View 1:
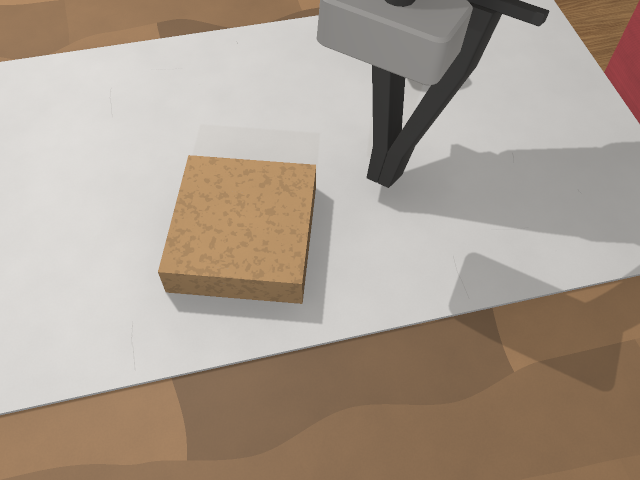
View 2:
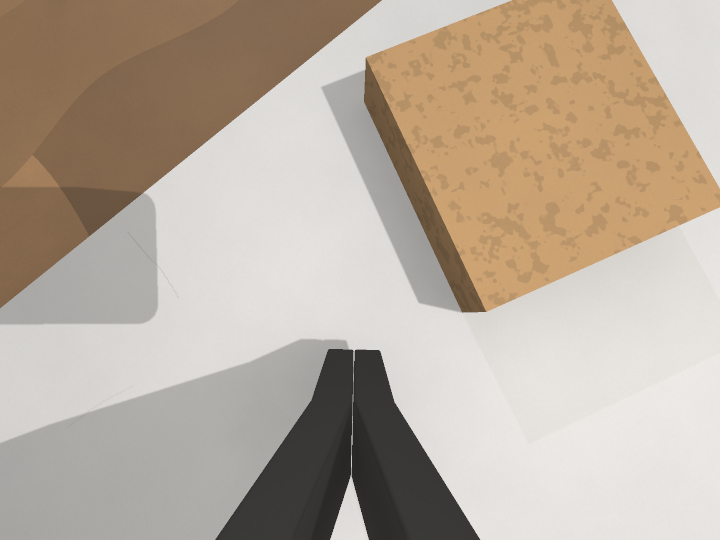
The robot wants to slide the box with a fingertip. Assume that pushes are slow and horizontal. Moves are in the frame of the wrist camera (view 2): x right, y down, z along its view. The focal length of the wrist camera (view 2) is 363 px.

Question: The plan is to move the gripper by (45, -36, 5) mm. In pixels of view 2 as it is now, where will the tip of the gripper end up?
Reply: (501, 262)

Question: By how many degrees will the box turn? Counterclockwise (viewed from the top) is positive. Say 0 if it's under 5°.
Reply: 15
